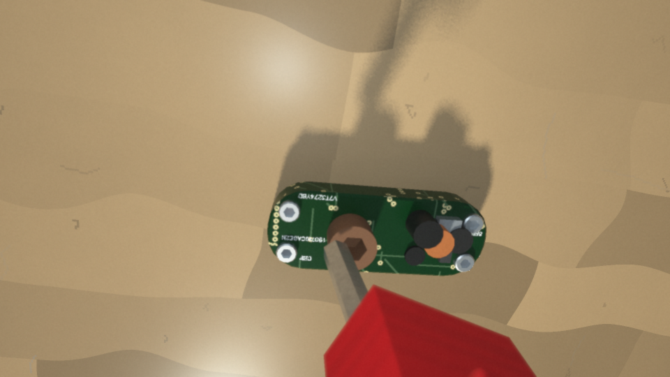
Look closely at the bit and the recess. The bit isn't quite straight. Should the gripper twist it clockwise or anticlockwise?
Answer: anticlockwise
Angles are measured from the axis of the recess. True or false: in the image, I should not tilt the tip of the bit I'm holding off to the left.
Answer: True
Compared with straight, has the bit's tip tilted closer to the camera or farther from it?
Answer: Closer to the camera.
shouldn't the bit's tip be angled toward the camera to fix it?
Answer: no
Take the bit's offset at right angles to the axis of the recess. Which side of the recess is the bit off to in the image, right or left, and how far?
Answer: Left, 4.3 mm
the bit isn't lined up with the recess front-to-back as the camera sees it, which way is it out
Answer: forward, toward the camera
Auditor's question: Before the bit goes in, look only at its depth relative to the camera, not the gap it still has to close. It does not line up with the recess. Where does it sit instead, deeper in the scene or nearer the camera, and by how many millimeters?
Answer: Nearer the camera, 2.8 mm
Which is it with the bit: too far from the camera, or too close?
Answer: Too close to the camera, 2.8 mm.
